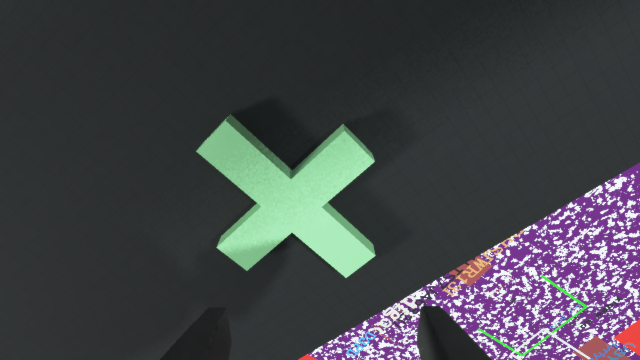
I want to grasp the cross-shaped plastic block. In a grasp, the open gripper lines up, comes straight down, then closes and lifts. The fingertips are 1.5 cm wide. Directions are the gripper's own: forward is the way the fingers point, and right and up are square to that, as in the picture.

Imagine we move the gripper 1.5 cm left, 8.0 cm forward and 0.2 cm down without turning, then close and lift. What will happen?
It's held firmly, and lifts cleanly.
